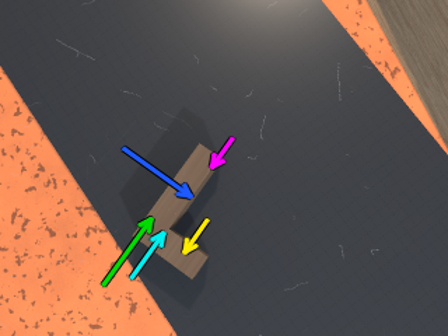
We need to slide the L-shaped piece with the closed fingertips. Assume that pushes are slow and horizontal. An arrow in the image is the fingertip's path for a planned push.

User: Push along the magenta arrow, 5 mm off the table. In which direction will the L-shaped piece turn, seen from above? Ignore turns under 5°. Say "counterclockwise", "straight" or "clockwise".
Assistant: straight
